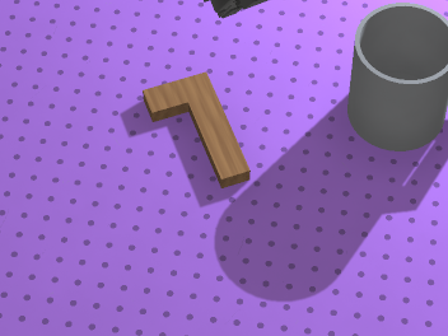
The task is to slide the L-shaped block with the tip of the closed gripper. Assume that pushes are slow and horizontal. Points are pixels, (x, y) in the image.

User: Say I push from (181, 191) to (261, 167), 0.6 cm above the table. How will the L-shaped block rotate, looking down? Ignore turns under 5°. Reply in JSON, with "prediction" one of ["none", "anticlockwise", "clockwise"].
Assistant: {"prediction": "anticlockwise"}
